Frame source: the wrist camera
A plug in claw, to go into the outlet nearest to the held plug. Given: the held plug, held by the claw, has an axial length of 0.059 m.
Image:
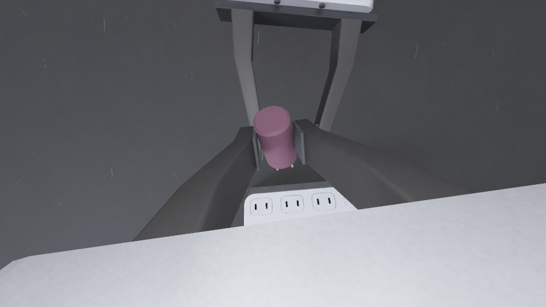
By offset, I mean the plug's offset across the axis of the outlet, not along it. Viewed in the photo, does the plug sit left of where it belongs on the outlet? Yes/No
Yes
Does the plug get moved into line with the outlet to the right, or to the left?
right
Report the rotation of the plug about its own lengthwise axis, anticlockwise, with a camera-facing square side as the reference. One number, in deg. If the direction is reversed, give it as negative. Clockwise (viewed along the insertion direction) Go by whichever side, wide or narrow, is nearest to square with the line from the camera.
-5.2
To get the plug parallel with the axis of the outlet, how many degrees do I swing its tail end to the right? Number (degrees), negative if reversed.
5.2
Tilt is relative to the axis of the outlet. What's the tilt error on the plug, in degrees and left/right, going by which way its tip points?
5.2° right
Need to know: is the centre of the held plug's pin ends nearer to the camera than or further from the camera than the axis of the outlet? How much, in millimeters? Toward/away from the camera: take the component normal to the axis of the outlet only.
further, 1.2 mm
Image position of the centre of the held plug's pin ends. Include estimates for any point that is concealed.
[284, 165]
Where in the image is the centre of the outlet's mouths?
[292, 203]
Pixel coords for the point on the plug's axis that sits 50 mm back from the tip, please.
[273, 127]
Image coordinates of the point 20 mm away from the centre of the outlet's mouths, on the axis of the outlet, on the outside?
[291, 196]
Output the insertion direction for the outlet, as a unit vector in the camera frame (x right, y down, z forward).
[0.10, 0.56, 0.82]
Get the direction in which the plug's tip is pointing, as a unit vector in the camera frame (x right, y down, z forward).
[0.19, 0.55, 0.81]
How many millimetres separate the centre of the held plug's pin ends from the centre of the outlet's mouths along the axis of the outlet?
Hard to tell at this size: roughly 72 to 100 mm. A closer look would settle it.
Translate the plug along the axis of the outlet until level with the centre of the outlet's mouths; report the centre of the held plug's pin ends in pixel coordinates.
[288, 203]
